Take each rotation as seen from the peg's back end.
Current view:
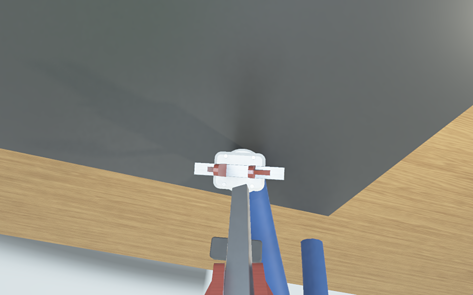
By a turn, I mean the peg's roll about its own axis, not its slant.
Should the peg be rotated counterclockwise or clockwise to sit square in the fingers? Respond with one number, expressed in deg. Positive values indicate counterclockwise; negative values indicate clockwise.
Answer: -18
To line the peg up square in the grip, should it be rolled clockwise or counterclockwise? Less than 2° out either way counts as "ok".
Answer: Clockwise
